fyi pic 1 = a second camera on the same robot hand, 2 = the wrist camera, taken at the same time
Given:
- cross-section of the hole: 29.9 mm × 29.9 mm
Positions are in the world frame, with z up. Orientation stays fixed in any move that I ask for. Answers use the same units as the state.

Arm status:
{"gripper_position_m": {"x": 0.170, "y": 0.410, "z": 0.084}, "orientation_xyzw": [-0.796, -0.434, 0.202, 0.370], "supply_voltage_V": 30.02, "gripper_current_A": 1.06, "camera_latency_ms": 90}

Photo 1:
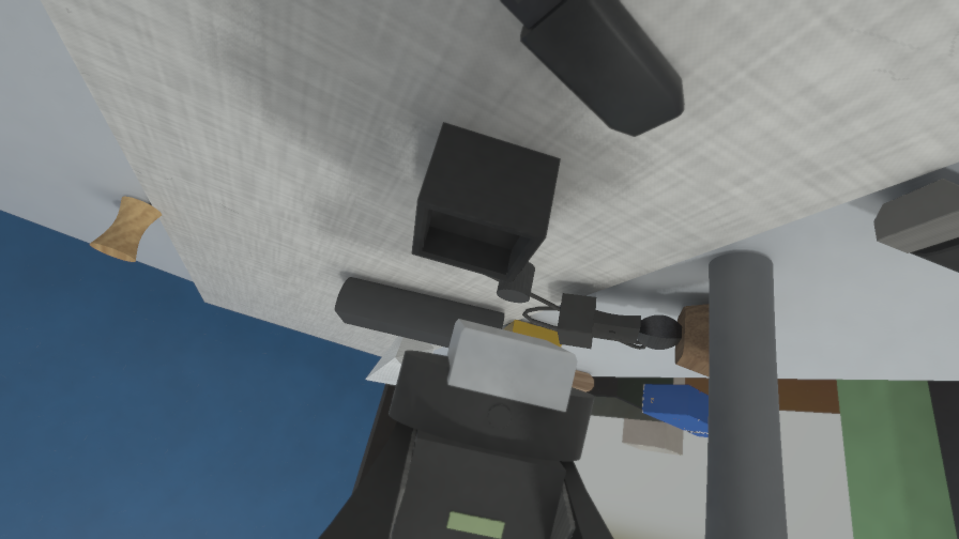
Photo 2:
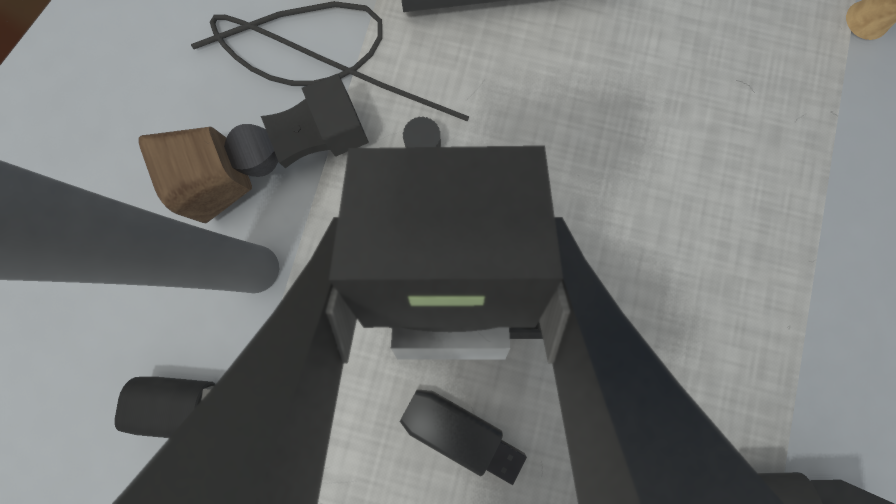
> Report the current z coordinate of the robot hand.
0.084
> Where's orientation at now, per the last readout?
[-0.796, -0.434, 0.202, 0.370]
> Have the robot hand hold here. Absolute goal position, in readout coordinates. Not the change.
{"x": 0.170, "y": 0.410, "z": 0.084}
